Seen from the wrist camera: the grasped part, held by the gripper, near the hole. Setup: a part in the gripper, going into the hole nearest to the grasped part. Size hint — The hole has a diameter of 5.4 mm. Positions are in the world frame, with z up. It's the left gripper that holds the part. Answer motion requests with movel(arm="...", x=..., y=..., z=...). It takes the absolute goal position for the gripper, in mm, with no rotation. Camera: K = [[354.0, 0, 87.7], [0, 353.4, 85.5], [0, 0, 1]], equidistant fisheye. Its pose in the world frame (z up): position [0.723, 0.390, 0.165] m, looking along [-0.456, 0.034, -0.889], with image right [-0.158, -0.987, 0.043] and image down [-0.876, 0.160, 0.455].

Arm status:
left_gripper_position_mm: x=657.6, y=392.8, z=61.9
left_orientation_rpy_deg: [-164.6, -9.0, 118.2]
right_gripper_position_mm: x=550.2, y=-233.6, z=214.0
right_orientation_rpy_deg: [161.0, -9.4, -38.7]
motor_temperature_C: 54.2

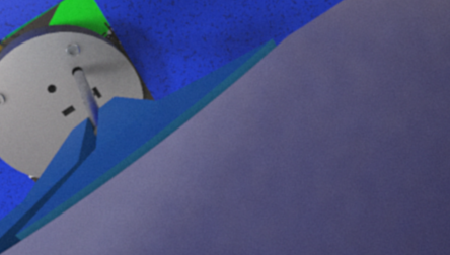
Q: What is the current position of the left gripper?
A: x=657.6, y=392.8, z=61.9

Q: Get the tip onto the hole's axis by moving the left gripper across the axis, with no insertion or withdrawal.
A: movel(arm="left", x=657.6, y=392.7, z=61.9)

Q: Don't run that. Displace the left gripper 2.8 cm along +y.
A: movel(arm="left", x=657.6, y=420.8, z=61.9)
